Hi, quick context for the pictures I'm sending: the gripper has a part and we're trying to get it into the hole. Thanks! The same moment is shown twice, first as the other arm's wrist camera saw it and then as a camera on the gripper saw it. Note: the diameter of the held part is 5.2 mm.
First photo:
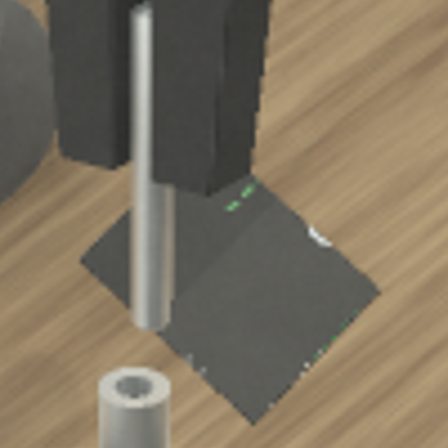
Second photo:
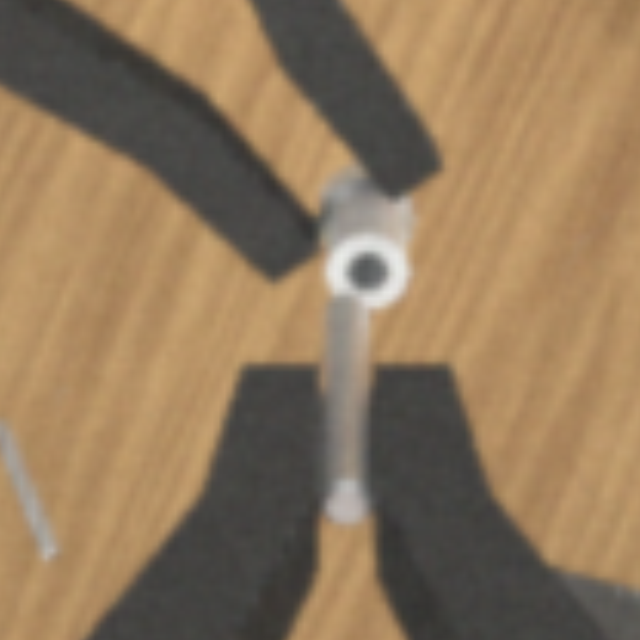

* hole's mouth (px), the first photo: (134, 386)
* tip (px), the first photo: (151, 324)
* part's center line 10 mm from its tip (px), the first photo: (151, 255)
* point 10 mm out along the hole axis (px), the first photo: (134, 324)
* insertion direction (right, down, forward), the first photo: [0.00, 0.85, 0.52]
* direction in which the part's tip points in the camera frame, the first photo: [0.00, 0.85, 0.52]
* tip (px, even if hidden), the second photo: (345, 310)
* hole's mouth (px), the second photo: (367, 272)
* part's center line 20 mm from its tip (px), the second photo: (346, 391)
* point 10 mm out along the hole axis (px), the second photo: (369, 306)
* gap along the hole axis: 11.0 mm
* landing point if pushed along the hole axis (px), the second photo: (345, 272)
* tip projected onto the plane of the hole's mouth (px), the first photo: (150, 393)
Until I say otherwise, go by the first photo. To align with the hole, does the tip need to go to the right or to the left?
left
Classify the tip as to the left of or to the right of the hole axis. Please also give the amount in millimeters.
right, 2.2 mm
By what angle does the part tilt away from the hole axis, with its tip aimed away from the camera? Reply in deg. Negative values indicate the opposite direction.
0
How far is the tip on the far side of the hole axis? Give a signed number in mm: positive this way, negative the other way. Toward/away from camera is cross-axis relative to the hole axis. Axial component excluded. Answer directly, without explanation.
-1.7
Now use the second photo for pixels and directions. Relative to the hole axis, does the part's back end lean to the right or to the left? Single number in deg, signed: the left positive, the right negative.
0
